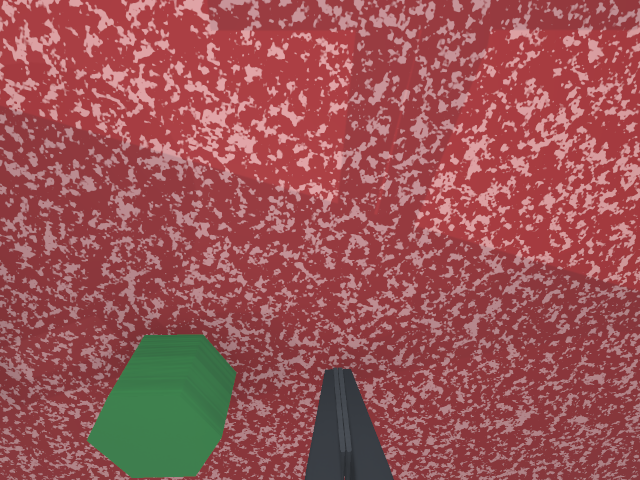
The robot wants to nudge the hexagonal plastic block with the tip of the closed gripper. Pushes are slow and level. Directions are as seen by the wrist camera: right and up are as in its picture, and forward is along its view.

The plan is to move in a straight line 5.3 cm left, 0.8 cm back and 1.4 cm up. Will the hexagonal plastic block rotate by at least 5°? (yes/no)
yes

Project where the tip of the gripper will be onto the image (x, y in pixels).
(196, 351)

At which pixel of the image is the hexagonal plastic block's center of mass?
(169, 403)

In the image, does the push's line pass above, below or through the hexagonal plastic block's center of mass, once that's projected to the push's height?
Above it

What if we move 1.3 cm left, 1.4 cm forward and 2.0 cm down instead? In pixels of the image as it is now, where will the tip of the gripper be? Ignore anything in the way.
(306, 415)
